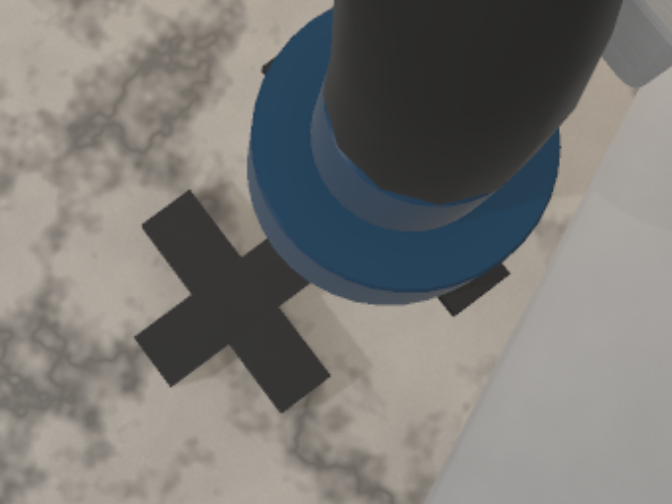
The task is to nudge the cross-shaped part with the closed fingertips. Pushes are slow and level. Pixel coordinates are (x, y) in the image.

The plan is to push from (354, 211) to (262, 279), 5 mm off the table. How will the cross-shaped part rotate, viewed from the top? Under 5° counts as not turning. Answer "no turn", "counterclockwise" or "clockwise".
no turn
